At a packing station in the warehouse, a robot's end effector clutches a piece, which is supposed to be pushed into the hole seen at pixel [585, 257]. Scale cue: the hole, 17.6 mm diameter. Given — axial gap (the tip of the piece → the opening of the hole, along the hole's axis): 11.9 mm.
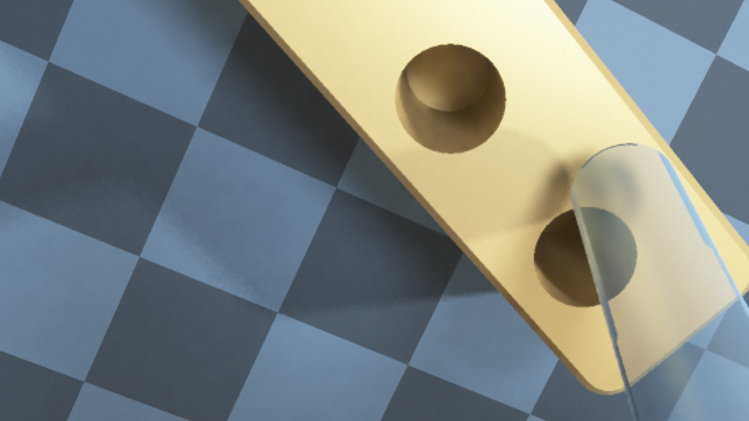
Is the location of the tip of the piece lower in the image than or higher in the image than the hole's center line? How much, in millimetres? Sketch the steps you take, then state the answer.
Tip at (623,188), hole at (585,257)
Gap along the axis ≈ 11.9 mm
Pushed straight in, it lands at (609,172)
Its miss has a component of 84.9 px toward the top of the picture
Scale that way ≈ 5.82 px/mm
Offset = 84.9 / 5.82 = 14.6 mm
So: 14.6 mm higher

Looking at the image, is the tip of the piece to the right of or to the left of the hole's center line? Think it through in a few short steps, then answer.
Tip at (623,188), hole at (585,257)
Gap along the axis ≈ 11.9 mm
Pushed straight in, it lands at (609,172)
Its miss has a component of 22.7 px to the right
Scale that way ≈ 5.94 px/mm
Offset = 22.7 / 5.94 = 3.8 mm
So: Right

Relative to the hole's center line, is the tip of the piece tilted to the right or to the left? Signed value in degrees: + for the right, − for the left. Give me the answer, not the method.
0

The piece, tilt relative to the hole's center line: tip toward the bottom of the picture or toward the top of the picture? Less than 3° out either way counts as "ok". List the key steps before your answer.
Tip at (623,188)
30 mm back along its center line: (671,306)
If it were straight, that would be at (673,247)
The difference has a component of 62.2 px toward the bottom of the picture
At about 7.93 px/mm, that's 62.2 / 7.93 = 7.8 mm
Its back end leans asin(7.8 / 30) = 15° that way, so its tip points toward the top of the picture
So: Up
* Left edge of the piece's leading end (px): (575,190)
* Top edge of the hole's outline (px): (586,206)
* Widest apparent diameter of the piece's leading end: 97 px
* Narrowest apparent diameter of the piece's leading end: 83 px
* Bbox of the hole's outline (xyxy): [533, 207, 637, 307]
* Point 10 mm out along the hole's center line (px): (595,277)
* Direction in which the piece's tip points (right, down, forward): [-0.12, -0.45, 0.89]
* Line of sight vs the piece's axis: 31°
